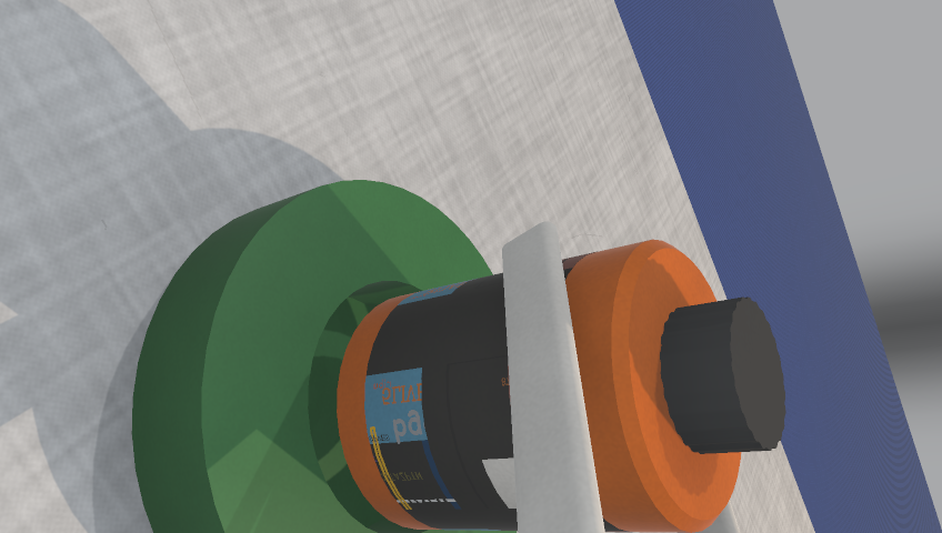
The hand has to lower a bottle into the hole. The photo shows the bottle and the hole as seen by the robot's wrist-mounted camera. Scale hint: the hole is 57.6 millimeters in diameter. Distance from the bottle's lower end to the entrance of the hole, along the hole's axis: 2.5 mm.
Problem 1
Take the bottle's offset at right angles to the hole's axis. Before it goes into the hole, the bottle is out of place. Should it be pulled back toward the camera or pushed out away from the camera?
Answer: Pulled back
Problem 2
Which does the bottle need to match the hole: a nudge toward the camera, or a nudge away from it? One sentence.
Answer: It needs a nudge toward the camera.
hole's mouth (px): (404, 404)
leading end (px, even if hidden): (415, 409)
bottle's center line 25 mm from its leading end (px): (504, 399)
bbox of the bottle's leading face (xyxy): [337, 305, 479, 519]
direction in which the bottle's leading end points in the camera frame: [-0.79, 0.19, 0.59]
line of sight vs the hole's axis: 48°
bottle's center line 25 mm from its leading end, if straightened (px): (505, 399)
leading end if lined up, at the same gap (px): (413, 403)
